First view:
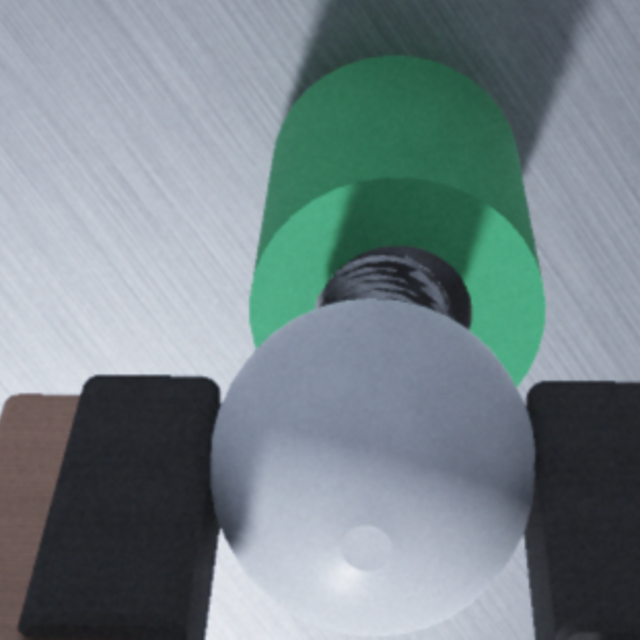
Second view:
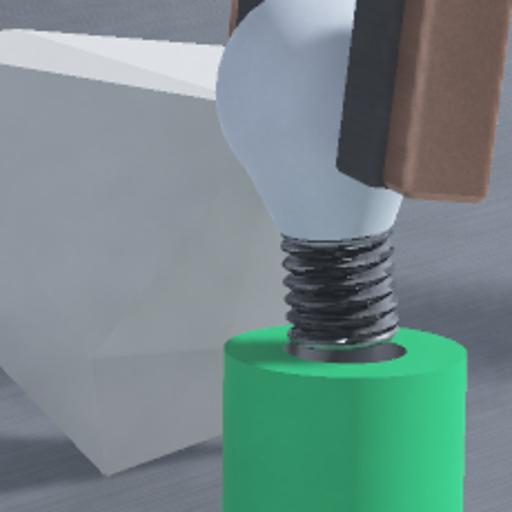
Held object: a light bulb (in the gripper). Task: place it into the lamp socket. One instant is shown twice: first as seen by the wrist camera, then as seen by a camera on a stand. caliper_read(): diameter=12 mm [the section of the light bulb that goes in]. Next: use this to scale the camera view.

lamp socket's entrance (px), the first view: (397, 313)
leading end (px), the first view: (384, 316)
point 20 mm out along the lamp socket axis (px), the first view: (398, 444)
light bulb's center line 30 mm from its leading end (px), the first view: (370, 493)
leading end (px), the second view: (343, 335)
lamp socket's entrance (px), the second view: (345, 349)
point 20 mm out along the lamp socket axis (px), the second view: (348, 161)
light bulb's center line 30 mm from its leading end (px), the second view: (323, 54)
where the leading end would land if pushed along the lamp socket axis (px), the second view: (343, 352)
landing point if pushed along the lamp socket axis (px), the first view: (384, 306)
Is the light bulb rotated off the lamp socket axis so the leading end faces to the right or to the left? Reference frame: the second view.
right
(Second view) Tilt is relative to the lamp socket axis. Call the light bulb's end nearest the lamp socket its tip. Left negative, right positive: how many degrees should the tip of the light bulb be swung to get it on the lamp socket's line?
-5°
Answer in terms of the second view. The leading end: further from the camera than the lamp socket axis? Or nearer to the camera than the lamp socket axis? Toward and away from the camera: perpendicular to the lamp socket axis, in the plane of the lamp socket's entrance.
nearer
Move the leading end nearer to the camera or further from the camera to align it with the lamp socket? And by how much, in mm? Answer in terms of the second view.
further, 1.3 mm
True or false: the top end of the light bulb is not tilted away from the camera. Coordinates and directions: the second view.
True
